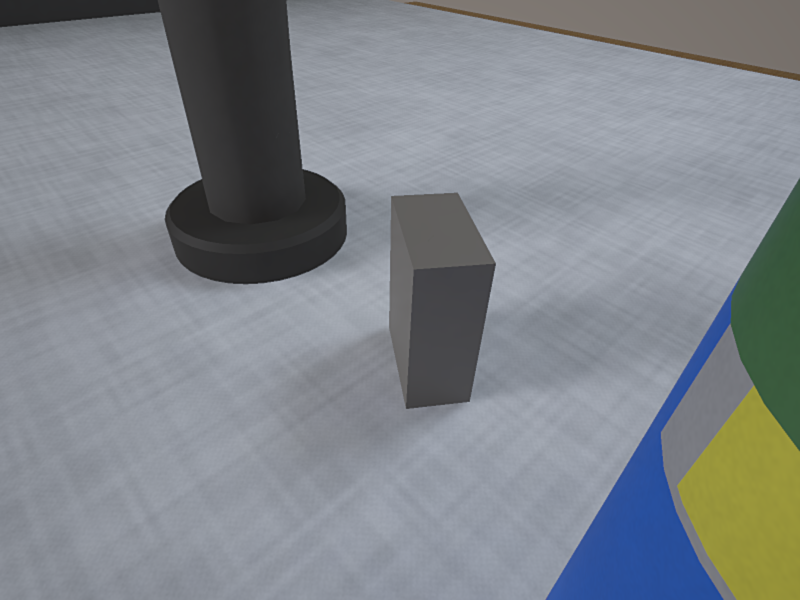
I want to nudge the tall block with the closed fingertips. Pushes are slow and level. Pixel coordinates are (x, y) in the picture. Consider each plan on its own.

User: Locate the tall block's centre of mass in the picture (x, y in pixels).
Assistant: (431, 301)

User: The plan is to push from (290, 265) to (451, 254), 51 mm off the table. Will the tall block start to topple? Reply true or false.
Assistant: true

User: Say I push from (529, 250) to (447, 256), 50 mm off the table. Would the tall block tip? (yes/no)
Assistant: yes
